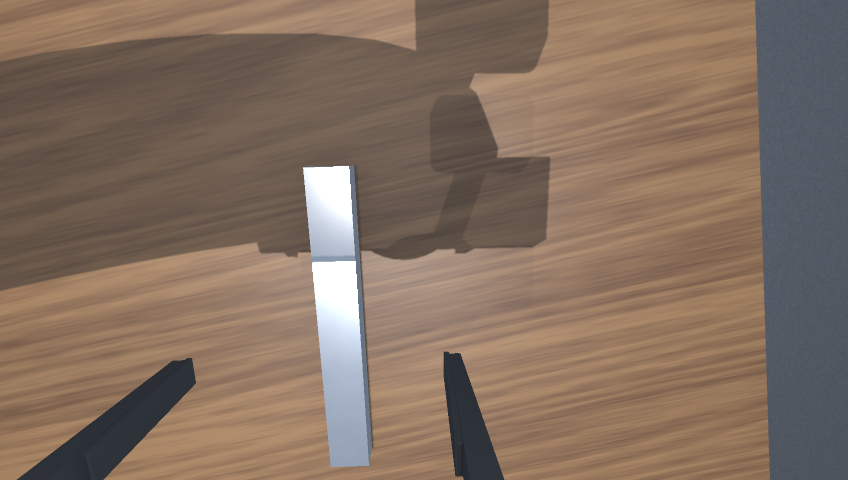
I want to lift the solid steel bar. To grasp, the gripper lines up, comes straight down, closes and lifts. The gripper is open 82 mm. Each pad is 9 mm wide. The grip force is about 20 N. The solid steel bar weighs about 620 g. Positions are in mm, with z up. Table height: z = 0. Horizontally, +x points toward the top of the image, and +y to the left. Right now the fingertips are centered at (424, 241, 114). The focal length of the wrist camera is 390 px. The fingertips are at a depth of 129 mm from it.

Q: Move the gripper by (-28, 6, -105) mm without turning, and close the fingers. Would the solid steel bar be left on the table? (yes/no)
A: no
